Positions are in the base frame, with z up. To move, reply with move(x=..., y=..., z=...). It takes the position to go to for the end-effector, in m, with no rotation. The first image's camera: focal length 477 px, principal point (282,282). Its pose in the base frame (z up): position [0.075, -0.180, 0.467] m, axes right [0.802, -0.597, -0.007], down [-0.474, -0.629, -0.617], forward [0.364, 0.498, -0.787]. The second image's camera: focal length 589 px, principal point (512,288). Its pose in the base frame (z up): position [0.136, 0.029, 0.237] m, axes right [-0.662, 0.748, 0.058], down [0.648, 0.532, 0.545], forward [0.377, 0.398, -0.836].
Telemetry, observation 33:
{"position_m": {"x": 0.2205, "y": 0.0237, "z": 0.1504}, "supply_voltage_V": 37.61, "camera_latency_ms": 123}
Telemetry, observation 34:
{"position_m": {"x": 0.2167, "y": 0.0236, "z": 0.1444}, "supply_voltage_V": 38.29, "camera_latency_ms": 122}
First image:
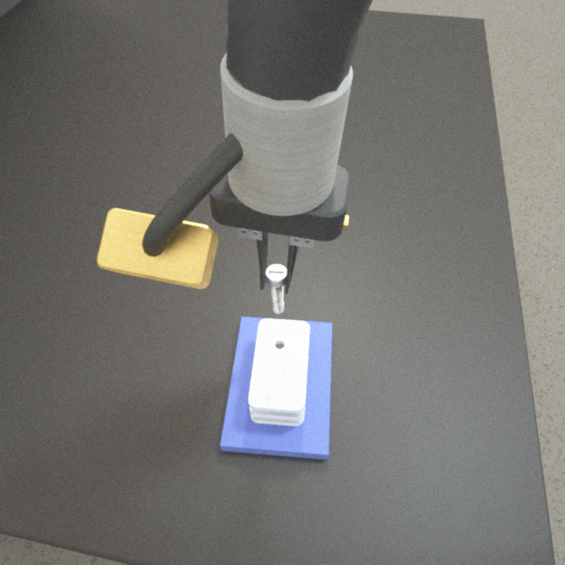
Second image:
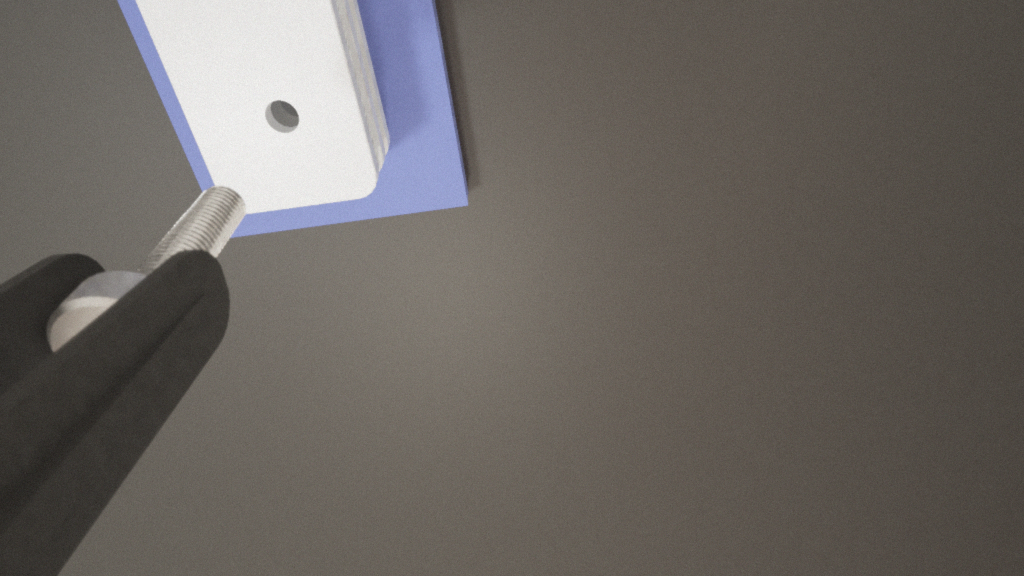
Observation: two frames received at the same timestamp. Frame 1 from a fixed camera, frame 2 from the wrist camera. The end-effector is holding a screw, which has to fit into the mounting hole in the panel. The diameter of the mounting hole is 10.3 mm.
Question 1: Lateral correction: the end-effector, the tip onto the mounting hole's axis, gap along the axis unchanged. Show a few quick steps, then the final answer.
Now at {"x": 0.2167, "y": 0.0236, "z": 0.1444}
Move by {"x": -0.0015, "y": -0.0030, "z": 0.0000}
x: 0.2167 - 0.0015 = 0.2152
y: 0.0236 - 0.0030 = 0.0206
z: 0.1444 + 0.0000 = 0.1444
=> move(x=0.2152, y=0.0206, z=0.1444)
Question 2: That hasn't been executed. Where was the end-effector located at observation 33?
{"x": 0.2205, "y": 0.0237, "z": 0.1504}
